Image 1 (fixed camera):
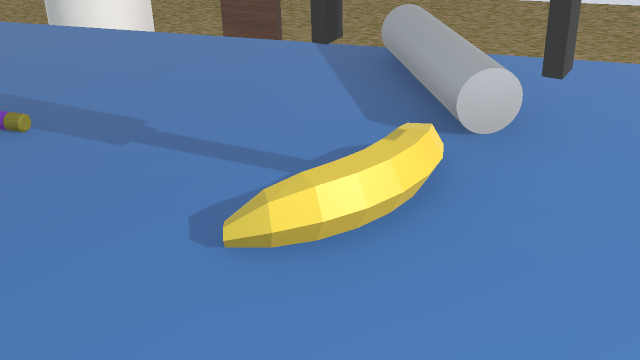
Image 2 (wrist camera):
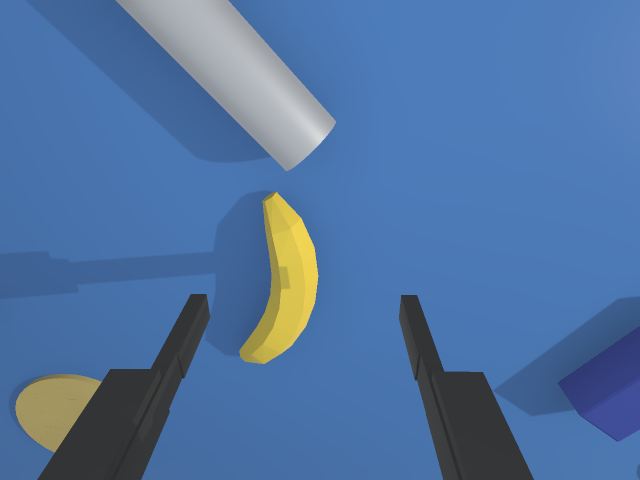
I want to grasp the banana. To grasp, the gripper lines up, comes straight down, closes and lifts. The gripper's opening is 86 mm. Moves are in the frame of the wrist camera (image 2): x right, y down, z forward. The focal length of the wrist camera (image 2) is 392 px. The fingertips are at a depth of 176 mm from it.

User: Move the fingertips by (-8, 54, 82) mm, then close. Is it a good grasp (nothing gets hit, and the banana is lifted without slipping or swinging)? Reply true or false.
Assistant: false

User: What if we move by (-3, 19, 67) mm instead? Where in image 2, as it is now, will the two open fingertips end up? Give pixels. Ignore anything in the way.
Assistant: (234, 317) and (373, 318)

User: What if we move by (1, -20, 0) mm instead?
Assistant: (210, 260) and (401, 261)

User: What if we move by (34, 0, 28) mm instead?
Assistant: (289, 296) and (455, 297)
